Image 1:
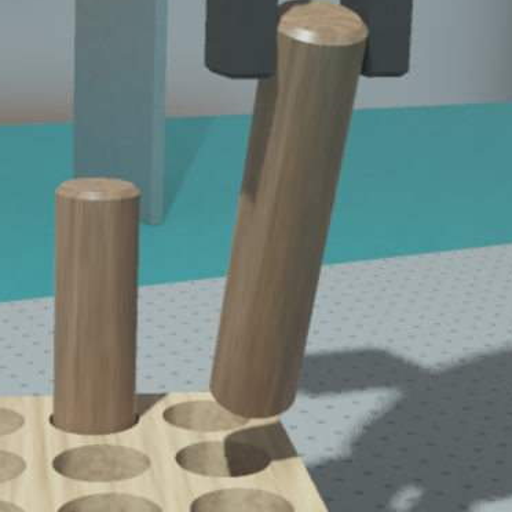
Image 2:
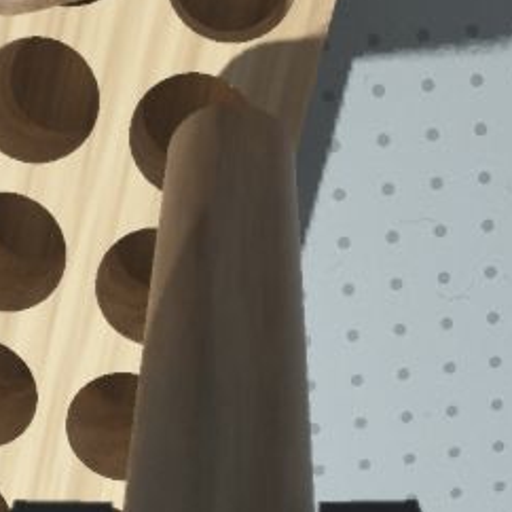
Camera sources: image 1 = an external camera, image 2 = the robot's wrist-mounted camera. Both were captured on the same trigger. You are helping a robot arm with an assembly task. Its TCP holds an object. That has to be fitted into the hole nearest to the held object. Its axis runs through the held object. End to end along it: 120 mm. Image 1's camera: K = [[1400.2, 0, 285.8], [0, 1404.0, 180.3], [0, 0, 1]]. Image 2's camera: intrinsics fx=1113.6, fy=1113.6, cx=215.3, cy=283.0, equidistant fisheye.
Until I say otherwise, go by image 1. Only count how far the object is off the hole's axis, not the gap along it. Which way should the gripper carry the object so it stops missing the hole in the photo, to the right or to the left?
It should carry it to the left.
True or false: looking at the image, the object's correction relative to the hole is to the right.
False
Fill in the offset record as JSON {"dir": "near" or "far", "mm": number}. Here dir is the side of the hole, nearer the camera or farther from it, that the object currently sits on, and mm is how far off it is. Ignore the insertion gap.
{"dir": "far", "mm": 2.4}
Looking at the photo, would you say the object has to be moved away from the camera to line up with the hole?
No
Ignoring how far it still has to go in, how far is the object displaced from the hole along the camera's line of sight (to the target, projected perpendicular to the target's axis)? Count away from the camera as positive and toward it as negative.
+2.4 mm
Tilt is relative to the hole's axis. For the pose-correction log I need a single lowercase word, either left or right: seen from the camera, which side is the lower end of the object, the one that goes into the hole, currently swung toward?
left
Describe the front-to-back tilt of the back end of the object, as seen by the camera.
Leaning toward the camera
